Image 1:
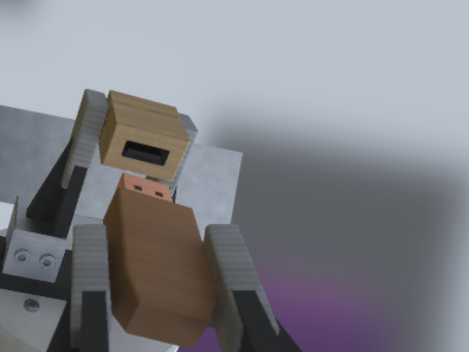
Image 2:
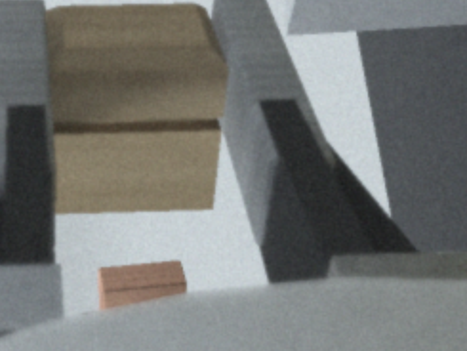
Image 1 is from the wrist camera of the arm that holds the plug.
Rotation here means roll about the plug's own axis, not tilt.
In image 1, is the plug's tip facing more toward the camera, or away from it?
Away

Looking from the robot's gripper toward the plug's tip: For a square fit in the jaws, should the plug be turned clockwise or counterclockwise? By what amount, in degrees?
Counterclockwise, 19°
